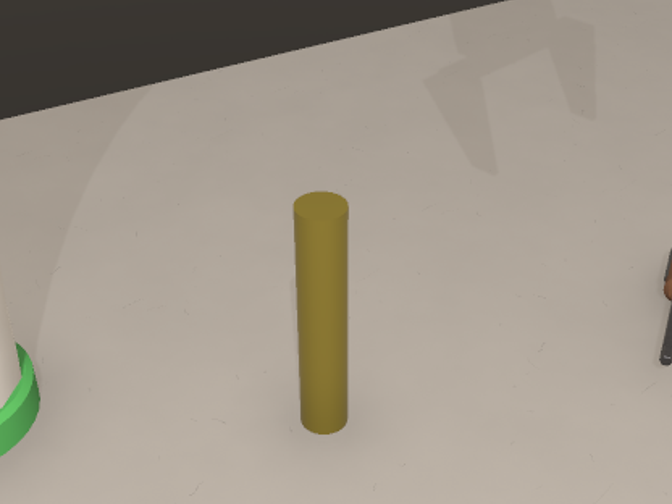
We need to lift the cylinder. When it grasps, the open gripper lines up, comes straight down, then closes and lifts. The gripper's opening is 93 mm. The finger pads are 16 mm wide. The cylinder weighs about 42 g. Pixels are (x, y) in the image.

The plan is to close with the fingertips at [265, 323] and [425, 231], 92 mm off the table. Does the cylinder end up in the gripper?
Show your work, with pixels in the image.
Way in: clear.
The fingers overlap it by 26 mm from their tips.
They meet a corner or a slope.
That's too steep for friction to hold.
Answer: No
